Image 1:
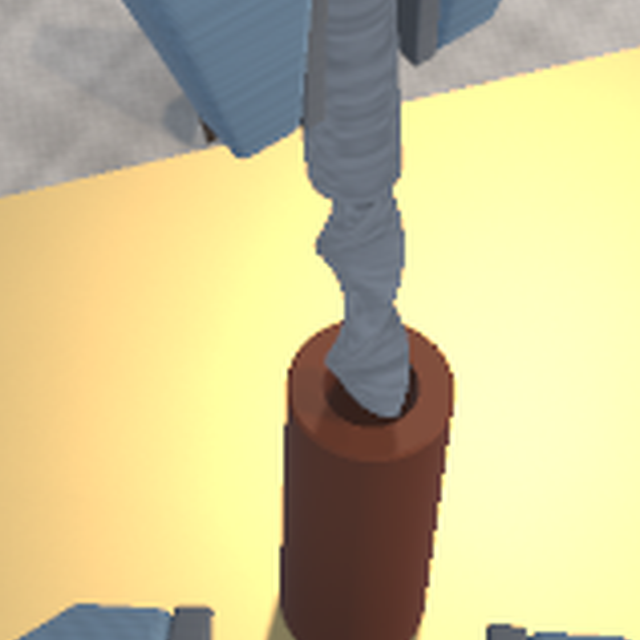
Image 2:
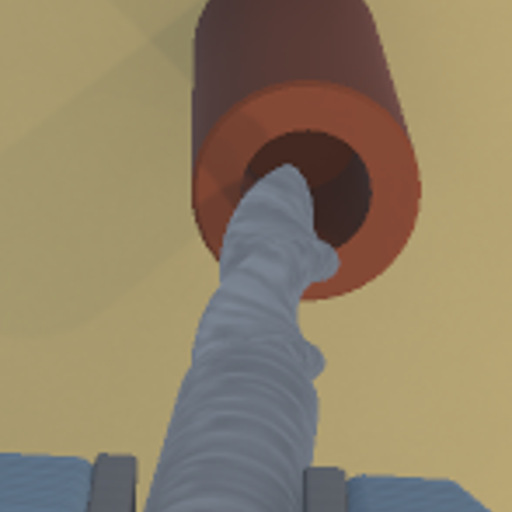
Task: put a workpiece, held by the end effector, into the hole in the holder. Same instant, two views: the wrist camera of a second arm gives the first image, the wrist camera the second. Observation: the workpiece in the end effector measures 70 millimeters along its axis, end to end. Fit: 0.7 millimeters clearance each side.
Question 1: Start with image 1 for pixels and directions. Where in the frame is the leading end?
(369, 388)

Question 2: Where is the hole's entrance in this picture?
(371, 385)

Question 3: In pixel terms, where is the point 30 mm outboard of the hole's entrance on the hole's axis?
(386, 208)

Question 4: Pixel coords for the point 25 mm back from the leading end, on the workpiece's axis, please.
(360, 253)

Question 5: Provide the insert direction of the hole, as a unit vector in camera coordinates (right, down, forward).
[-0.02, 0.59, 0.81]

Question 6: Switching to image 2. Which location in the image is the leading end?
(288, 218)

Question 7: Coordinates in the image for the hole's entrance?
(306, 193)

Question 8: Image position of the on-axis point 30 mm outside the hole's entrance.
(325, 329)

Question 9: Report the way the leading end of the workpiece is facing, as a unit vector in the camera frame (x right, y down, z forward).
[0.11, -0.20, 0.97]

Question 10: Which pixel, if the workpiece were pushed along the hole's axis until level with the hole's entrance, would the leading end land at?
(287, 209)

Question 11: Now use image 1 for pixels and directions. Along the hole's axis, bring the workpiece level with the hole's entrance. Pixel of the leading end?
(368, 401)

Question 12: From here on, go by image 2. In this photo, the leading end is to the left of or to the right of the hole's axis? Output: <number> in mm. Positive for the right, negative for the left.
-1.5

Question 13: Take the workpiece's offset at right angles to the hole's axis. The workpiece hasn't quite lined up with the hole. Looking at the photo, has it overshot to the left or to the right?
It has overshot to the left.

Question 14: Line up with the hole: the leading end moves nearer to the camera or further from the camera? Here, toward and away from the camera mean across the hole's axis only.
nearer

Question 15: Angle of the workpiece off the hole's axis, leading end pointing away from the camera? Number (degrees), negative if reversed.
+1

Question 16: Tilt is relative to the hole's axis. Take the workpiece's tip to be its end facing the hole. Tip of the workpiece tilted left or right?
Right

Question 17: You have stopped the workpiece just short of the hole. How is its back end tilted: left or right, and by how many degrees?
Left, 5°
